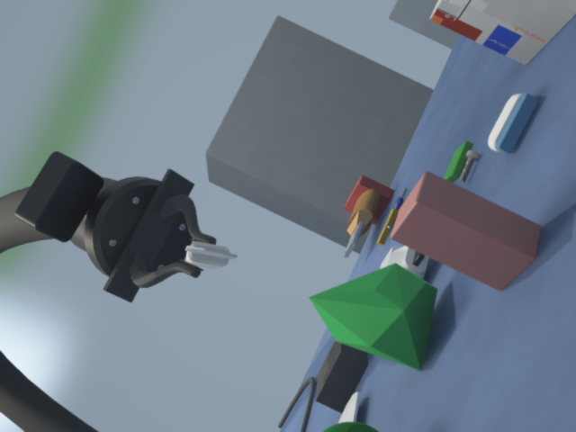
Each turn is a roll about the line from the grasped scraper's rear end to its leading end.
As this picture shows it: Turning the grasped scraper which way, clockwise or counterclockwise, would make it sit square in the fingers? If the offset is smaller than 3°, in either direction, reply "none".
clockwise
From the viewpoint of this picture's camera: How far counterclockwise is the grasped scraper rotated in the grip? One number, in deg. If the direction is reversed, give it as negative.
16
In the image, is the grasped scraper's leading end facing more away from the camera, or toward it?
toward
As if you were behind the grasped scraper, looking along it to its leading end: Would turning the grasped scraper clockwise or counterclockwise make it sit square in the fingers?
counterclockwise
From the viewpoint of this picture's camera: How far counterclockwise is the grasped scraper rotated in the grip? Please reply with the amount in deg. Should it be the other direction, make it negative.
16
